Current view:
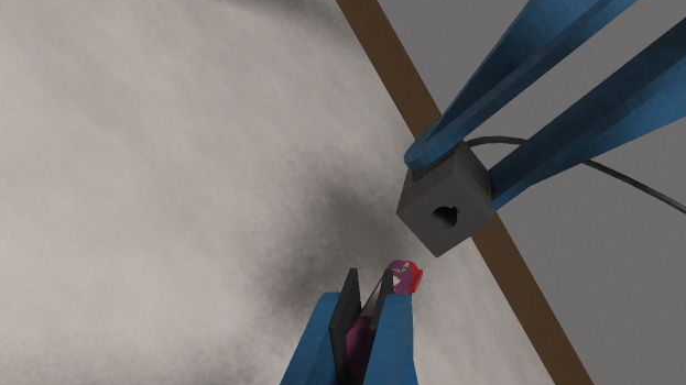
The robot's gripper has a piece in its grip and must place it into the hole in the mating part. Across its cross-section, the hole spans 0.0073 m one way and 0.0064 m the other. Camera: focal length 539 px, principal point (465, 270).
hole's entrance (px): (444, 218)
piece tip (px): (407, 271)
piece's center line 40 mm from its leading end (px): (369, 335)
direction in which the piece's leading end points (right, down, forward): [0.05, -0.26, 0.96]
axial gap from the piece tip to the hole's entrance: 11.8 mm
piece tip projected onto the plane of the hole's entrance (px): (412, 246)
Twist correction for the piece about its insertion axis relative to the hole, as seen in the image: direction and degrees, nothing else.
counterclockwise 38°
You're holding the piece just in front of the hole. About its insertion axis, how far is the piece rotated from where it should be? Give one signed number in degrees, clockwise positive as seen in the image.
+38°
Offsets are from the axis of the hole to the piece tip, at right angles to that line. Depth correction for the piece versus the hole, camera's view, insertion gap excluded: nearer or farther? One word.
nearer
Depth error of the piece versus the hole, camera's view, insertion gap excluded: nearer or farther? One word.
farther
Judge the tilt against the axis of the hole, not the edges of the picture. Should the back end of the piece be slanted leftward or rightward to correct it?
It should be slanted rightward.
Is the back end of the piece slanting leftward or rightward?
It slants leftward.
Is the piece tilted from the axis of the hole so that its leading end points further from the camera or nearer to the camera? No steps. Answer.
further
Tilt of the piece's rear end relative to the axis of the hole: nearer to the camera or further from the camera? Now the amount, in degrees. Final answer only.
nearer, 18 degrees
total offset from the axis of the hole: 11.8 mm
